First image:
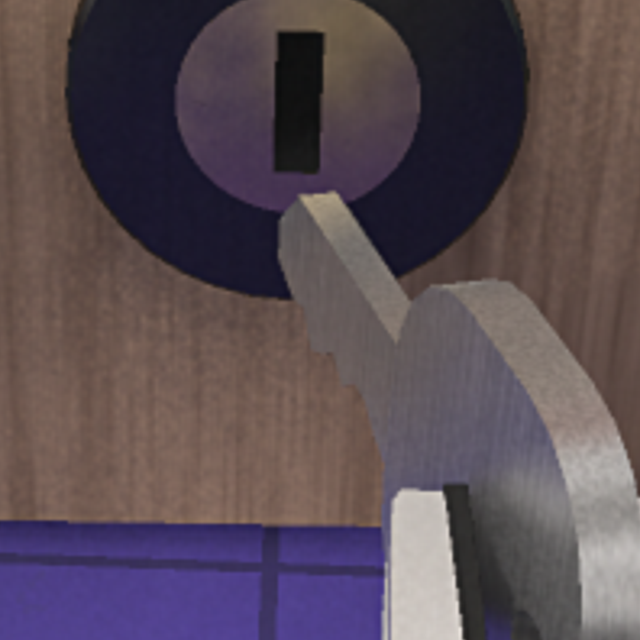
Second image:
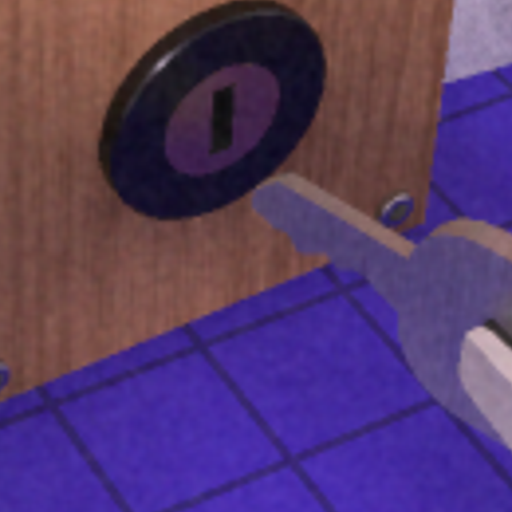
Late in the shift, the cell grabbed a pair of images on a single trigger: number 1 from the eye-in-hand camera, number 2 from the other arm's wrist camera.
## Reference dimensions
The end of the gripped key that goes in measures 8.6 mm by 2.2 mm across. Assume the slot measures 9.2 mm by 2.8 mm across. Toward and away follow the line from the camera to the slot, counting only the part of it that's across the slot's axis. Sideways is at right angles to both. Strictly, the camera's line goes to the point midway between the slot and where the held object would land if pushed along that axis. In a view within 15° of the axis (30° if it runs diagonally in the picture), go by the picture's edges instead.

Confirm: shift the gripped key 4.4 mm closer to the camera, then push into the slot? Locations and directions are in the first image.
Not yet. Tilt the gripped key's rear end 17° left, pivoting on its tip. Then make that move, and slide it straight in.

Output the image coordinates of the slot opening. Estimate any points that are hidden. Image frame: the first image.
(298, 103)

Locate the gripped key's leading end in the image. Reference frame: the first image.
(297, 235)

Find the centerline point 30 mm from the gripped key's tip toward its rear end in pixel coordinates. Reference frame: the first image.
(486, 533)

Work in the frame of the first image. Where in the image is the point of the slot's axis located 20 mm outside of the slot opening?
(304, 278)

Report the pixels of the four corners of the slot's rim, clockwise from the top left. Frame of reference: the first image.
(276, 30), (325, 31), (318, 173), (272, 172)

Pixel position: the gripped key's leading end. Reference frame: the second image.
(259, 193)

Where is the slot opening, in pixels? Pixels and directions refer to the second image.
(222, 119)

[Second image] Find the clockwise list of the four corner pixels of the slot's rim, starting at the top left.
(212, 91), (235, 82), (231, 147), (209, 155)

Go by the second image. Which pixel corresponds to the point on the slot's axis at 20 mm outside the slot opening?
(328, 232)

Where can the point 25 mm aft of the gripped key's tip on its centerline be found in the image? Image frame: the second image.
(451, 308)

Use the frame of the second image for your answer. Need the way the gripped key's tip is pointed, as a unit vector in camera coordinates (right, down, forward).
[-0.72, -0.44, 0.53]

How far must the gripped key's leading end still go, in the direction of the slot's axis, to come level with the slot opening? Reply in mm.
7.8 mm

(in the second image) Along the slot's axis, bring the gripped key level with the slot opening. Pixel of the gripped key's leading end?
(219, 150)

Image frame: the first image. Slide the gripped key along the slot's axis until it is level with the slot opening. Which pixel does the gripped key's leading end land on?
(294, 170)

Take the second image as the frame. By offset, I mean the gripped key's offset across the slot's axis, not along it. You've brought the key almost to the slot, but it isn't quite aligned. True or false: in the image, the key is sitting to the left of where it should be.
True

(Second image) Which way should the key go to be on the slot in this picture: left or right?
right
